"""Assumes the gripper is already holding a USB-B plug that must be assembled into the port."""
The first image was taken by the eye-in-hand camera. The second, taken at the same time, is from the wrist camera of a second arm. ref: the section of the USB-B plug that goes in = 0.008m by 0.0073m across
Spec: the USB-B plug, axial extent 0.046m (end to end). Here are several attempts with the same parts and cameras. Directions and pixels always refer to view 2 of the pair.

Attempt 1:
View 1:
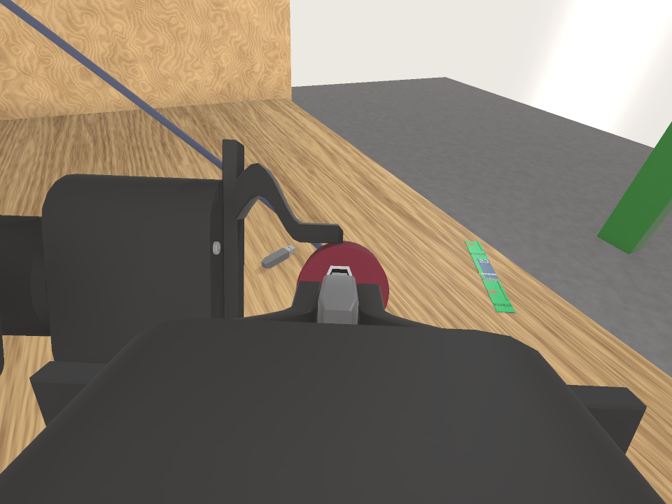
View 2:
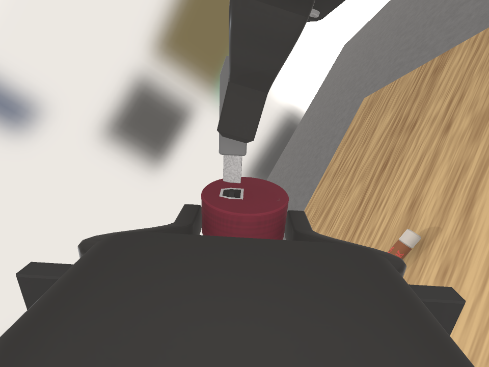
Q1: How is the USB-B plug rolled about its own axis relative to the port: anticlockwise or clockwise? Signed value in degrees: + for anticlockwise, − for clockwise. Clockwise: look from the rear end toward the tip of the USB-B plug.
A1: 0

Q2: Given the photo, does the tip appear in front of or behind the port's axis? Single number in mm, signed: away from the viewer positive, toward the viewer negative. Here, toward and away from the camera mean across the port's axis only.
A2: 0.0

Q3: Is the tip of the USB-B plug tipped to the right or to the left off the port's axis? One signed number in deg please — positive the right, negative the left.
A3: 0

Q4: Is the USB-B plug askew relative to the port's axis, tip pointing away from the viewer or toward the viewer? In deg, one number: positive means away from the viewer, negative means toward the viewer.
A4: 0

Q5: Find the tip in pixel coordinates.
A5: (232, 179)

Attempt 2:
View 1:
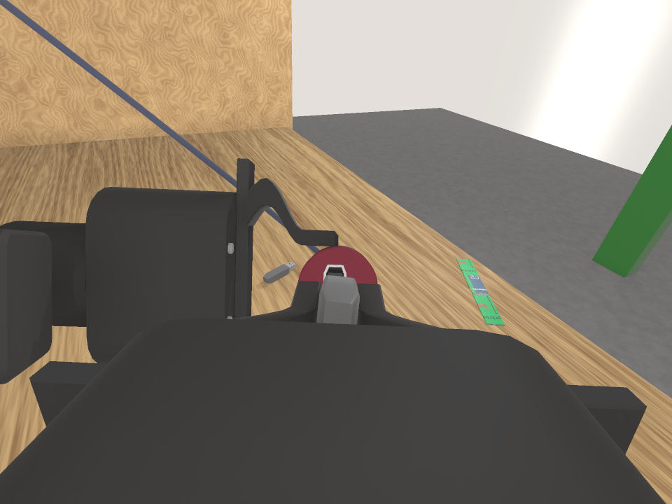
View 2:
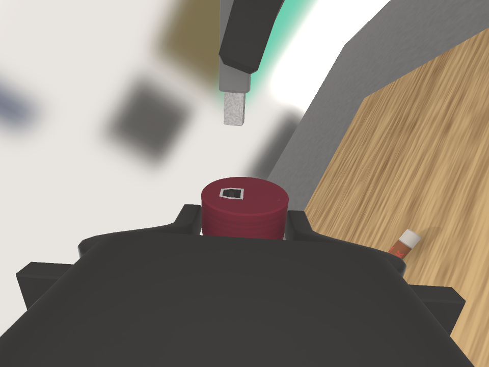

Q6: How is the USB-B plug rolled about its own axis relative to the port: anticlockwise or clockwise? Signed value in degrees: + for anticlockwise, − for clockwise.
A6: -4

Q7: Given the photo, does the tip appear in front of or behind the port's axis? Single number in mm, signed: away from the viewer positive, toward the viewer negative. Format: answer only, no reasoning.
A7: +2.1

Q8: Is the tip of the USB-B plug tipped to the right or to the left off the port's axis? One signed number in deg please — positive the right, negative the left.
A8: 0

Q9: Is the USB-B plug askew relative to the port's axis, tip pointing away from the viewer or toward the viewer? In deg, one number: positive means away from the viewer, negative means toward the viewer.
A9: 0

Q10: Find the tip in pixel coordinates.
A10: (234, 123)

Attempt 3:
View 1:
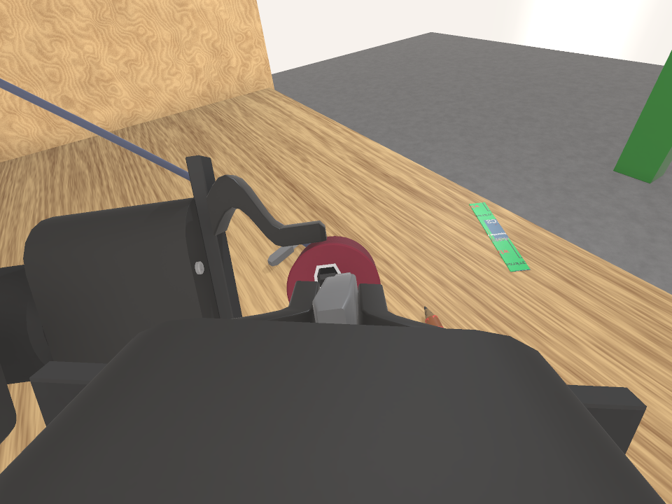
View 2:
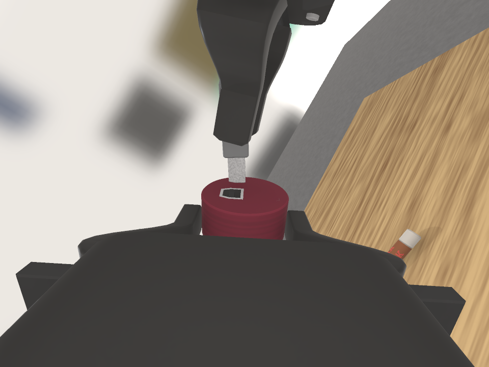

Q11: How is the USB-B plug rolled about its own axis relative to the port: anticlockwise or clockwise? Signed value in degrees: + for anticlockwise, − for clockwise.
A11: +1

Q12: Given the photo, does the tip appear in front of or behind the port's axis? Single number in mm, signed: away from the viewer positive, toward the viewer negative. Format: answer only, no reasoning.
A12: +6.4

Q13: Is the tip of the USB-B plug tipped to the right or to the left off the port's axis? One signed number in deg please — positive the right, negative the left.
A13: +4

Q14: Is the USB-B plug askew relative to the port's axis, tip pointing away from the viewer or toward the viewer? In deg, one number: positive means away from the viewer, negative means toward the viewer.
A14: +3

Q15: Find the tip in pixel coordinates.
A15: (237, 179)
